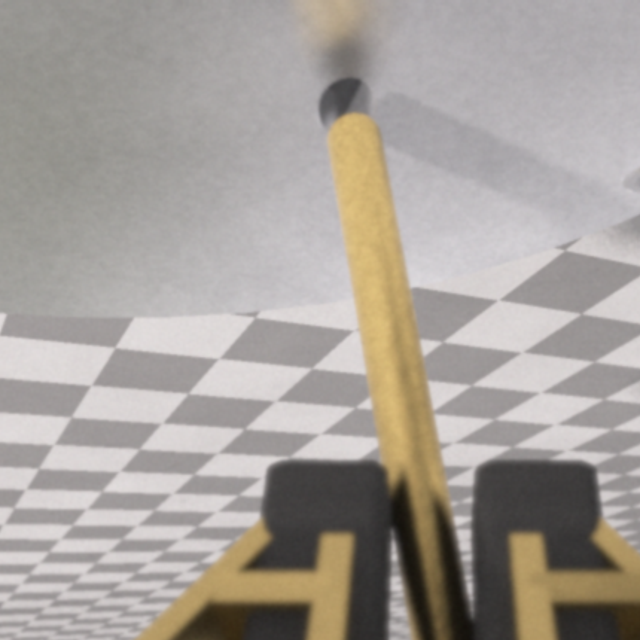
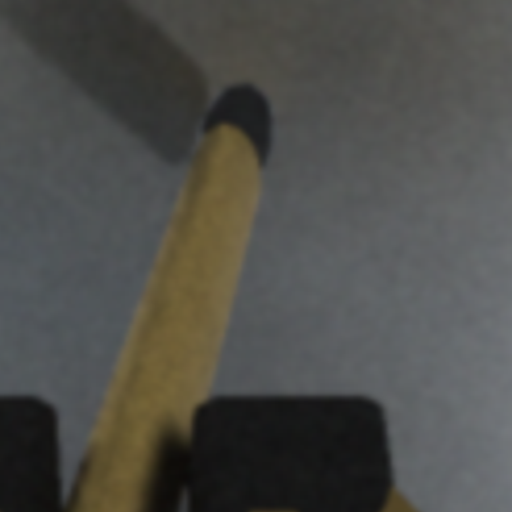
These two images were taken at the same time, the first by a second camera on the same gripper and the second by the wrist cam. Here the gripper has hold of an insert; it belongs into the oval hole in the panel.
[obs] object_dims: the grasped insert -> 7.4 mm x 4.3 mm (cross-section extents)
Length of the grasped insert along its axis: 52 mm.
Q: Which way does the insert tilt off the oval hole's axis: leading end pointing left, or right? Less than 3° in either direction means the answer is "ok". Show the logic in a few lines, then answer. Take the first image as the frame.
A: Leading end at (354, 141)
30 mm back along its center line: (420, 507)
If it were straight, that would be at (391, 508)
The difference has a component of 29.2 px right
At about 14.37 px/mm, that's 29.2 / 14.37 = 2.0 mm
Its rear end leans asin(2.0 / 30) = 4° that way, so its leading end points left
=> Left

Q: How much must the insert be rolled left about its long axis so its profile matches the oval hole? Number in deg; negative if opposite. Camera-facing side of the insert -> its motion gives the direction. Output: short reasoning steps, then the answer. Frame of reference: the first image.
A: Across its leading end, its midline runs from (328, 145) to (381, 137)
Matched to the oval hole, that would run from (327, 142) to (381, 139)
So it's rolled about 9° left
=> -9

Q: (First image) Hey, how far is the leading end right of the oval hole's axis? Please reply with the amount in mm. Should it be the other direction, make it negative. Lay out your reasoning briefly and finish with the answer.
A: Leading end at (354, 141), oval hole at (346, 110)
Gap along the axis ≈ 3.8 mm
Pushed straight in, it lands at (350, 101)
Its miss has a component of 5.1 px right
Scale that way ≈ 12.3 px/mm
Offset = 5.1 / 12.3 = 0.4 mm
=> +0.4

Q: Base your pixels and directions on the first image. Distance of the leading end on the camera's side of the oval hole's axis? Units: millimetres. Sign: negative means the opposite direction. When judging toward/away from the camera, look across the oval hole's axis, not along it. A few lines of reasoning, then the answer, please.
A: The first image: leading end at (354, 141), oval hole at (346, 110)
The second image: leading end at (224, 182), oval hole at (235, 142)
Let g be the gap along the axis, d the offset away from the first image's camera, and s the offset to the right in the first image
s ≈ 0.4 mm
In the first image it looks 2.4 mm out along the axis: 0.8 g + 0.6 d = 2.4
In the second image it looks 2.5 mm out along the axis: 0.39 g - 0.92 d + 0.05 s = 2.5
Solving: g = 3.8 mm, d = -1.1 mm
=> +1.1

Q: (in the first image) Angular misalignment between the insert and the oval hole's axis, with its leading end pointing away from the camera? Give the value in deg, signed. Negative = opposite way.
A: -1

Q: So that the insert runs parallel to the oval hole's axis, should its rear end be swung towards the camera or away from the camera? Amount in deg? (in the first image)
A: Towards, 1°
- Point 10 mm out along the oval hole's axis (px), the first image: (357, 216)
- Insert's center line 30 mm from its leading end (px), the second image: (143, 447)
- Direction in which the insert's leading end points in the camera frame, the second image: [0.18, -0.46, 0.87]
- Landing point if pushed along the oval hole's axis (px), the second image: (227, 157)

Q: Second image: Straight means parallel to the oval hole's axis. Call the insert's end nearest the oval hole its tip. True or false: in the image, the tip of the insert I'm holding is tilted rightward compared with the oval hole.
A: True

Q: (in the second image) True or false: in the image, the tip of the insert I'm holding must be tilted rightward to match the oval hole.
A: False
